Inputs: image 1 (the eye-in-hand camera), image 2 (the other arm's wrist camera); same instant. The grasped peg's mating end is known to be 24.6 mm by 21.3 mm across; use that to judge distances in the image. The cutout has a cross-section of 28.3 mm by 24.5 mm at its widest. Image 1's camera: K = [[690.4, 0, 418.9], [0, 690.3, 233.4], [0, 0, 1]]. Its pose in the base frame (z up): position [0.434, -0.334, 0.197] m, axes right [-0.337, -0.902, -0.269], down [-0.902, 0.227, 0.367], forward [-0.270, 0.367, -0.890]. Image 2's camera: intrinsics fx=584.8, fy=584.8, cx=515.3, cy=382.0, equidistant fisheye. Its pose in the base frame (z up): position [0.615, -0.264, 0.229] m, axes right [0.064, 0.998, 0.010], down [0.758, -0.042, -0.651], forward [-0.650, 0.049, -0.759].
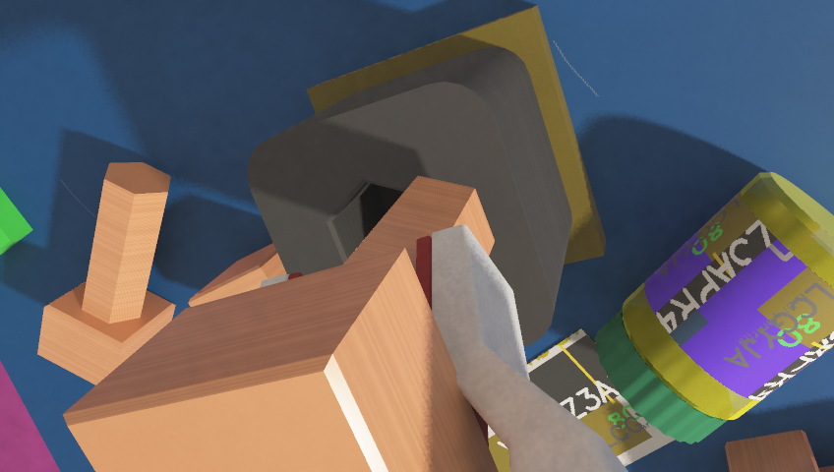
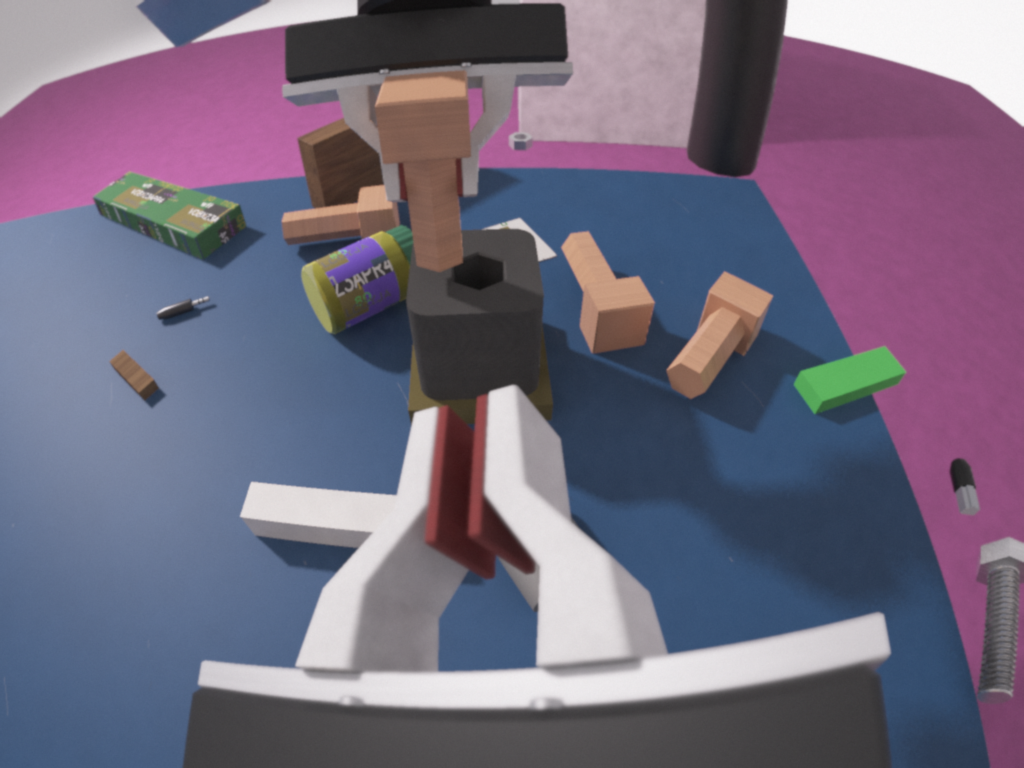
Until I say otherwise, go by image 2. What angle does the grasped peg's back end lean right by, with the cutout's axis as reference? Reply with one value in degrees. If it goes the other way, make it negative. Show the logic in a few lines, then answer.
Tip at (439, 256)
50 mm back along its center line: (430, 161)
If it were straight, that would be at (431, 162)
The difference has a component of 1.3 px left
At about 2.39 px/mm, that's 1.3 / 2.39 = 0.5 mm
Its back end leans asin(0.5 / 50) = 1° that way, so its tip points right
Final answer: -1
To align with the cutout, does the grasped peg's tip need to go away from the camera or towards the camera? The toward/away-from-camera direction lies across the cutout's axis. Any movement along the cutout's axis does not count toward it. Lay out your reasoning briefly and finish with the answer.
Image 2: tip at (439, 256), cutout at (478, 270)
Image 1: tip at (438, 227), cutout at (385, 237)
Let g be the gap along the axis, d the offset away from image 2's camera, and s the offset to the right in image 2
s ≈ -18.1 mm
In image 2 it looks 7.5 mm out along the axis: 0.78 g + 0.62 d + 0.03 s = 7.5
In image 1 it looks 7.4 mm across the axis (right is positive): 0.87 d - 0.49 s = 7.4
Solving: g = 11.7 mm, d = -1.7 mm
Final answer: Away
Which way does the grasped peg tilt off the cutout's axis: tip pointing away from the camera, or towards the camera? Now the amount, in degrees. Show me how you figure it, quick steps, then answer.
Tip at (439, 256)
50 mm back along its center line: (430, 161)
If it were straight, that would be at (431, 162)
The difference has a component of 0.9 px away from the camera
At about 1.08 px/mm, that's 0.9 / 1.08 = 0.8 mm
Its back end leans asin(0.8 / 50) = 1° that way, so its tip points towards the camera
Final answer: Towards, 1°
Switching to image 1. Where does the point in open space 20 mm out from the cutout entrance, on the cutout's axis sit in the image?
(355, 272)
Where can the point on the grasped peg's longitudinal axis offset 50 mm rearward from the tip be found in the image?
(362, 352)
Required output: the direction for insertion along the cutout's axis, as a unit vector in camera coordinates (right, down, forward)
[0.27, -0.37, 0.89]
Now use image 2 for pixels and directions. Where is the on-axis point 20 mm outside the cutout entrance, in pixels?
(477, 236)
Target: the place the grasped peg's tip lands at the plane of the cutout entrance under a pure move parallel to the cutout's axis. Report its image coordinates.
(441, 275)
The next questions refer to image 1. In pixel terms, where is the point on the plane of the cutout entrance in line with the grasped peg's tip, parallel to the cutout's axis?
(450, 210)
